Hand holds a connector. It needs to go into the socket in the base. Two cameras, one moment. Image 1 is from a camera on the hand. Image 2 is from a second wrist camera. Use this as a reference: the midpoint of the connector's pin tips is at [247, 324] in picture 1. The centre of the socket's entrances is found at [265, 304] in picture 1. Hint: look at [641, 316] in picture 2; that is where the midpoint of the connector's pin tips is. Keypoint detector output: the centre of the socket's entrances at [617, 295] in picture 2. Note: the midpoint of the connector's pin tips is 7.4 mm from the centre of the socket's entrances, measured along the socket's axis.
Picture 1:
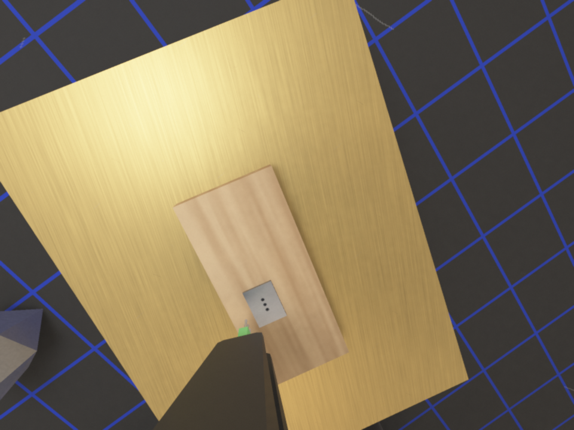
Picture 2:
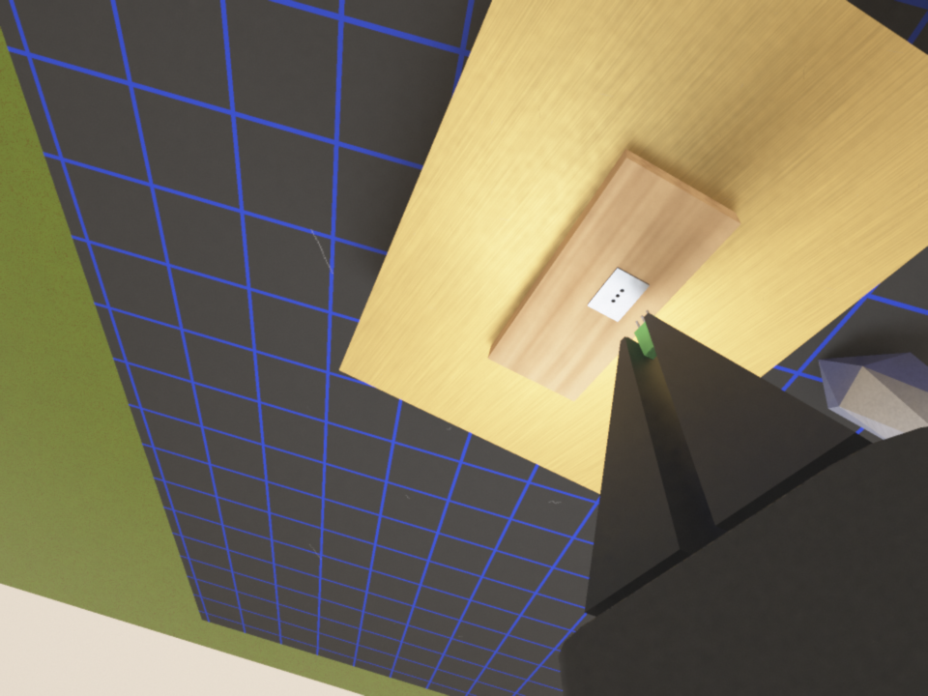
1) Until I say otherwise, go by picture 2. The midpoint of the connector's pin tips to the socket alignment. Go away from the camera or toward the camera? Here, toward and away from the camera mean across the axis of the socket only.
toward

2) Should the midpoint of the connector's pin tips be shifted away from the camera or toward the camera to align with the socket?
toward

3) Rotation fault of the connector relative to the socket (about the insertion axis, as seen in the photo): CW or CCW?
CW

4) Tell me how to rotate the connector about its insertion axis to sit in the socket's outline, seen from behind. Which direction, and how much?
Counterclockwise, 7 degrees

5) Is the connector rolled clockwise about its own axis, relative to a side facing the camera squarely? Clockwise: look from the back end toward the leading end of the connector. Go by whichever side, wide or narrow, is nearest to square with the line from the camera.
no

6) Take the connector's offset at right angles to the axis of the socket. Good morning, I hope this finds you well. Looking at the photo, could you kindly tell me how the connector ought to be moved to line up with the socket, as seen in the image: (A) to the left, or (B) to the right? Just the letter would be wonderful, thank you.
A

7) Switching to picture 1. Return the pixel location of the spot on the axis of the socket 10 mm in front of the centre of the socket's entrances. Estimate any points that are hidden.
[266, 317]

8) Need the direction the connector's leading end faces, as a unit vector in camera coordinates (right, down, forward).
[-0.04, -0.39, 0.92]

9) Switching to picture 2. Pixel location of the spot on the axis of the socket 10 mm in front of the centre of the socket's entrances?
[618, 312]

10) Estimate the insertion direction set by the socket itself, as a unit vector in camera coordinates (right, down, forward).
[0.20, -0.62, 0.76]

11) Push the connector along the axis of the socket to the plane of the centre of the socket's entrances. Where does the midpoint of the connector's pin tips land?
[640, 304]

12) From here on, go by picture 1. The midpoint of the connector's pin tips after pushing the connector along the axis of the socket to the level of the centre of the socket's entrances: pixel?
[247, 315]

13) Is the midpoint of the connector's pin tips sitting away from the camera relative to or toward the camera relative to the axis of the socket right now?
away

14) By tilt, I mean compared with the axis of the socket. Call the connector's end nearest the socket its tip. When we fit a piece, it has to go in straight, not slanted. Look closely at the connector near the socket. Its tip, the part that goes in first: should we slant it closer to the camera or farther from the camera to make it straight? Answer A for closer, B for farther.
B

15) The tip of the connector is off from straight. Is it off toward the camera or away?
toward
